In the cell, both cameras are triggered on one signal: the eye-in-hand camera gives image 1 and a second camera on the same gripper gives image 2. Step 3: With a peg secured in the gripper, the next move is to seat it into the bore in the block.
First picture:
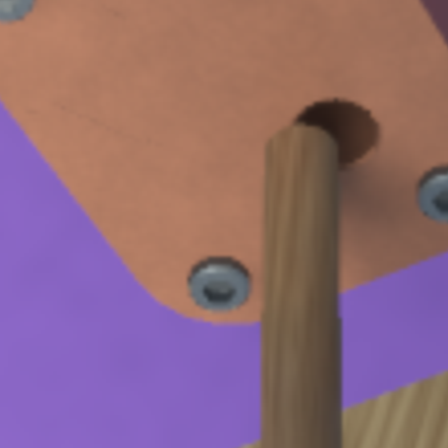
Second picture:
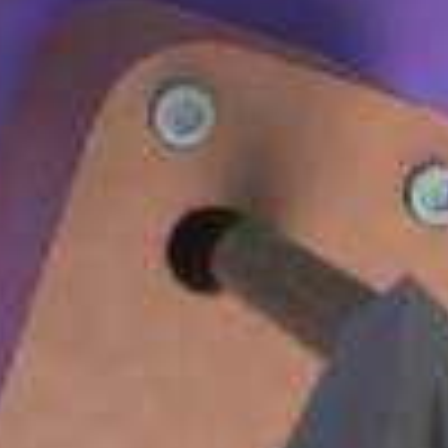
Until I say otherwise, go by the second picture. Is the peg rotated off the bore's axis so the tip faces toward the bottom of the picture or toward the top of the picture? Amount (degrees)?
1 degree down

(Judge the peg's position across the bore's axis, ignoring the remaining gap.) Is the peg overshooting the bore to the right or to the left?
right

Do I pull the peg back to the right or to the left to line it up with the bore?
left
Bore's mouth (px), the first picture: (335, 135)
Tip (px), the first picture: (301, 153)
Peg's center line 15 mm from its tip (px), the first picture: (301, 301)
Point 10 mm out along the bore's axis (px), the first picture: (337, 227)
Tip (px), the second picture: (250, 259)
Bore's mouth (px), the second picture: (211, 249)
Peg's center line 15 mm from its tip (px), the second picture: (307, 297)
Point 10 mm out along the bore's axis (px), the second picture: (241, 277)
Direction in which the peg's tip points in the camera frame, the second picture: [-0.31, -0.05, 0.95]
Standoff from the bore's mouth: 0.2 mm
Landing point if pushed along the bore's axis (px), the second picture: (249, 259)
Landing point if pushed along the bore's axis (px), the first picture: (301, 150)

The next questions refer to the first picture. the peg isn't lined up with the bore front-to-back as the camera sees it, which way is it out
back, away from the camera
